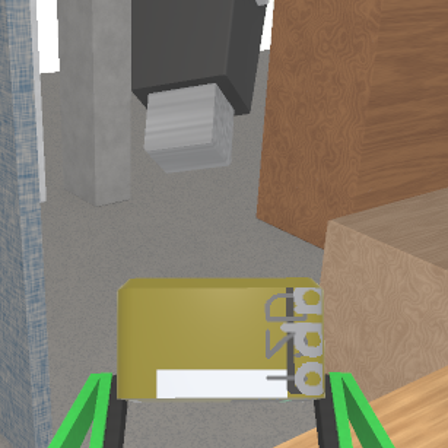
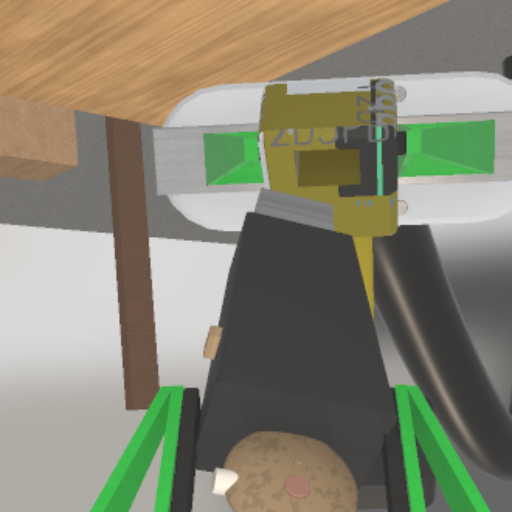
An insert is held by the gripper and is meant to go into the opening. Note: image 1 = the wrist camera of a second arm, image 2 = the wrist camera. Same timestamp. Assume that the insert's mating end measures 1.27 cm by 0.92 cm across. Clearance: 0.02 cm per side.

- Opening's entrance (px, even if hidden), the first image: (218, 298)
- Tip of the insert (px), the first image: (187, 158)
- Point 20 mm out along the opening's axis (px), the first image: (218, 174)
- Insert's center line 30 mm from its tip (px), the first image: (198, 9)
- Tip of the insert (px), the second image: (289, 216)
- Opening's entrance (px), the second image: (327, 167)
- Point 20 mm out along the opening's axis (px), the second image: (325, 239)
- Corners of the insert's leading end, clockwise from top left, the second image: (262, 187), (330, 204), (315, 243), (249, 228)
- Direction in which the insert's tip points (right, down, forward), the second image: [0.00, -0.70, 0.71]
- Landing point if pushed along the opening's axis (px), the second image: (295, 117)
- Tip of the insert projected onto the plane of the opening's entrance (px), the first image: (187, 309)
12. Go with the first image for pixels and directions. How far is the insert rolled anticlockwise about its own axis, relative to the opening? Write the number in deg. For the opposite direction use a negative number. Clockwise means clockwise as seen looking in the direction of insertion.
-21
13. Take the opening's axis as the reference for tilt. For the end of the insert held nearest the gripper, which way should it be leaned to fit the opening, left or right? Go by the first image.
left
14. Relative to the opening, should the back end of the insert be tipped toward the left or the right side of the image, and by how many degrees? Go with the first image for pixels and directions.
Toward the left side, 4 degrees
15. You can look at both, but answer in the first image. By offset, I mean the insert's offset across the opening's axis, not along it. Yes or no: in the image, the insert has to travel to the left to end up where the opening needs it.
No
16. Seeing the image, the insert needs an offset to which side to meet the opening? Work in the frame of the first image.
The right
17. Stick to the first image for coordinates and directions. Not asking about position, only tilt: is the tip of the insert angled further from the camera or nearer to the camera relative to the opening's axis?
Nearer
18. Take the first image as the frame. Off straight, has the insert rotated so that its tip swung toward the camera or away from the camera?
Toward the camera
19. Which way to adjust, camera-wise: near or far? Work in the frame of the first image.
Near.
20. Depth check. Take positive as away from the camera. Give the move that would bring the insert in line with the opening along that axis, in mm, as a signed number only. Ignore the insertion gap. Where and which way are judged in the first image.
-12.9
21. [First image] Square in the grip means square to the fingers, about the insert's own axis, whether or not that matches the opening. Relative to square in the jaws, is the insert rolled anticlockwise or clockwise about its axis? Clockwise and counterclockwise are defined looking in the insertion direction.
Clockwise
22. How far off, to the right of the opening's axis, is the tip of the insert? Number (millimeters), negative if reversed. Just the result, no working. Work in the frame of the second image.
-6.7
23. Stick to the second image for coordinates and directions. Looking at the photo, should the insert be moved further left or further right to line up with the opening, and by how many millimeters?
Further right, 6.7 mm
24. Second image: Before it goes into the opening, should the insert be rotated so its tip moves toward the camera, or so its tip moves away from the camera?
It should be rotated so its tip moves toward the camera.
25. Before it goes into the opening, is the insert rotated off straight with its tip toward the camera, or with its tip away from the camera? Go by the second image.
It's rotated with its tip away from the camera.
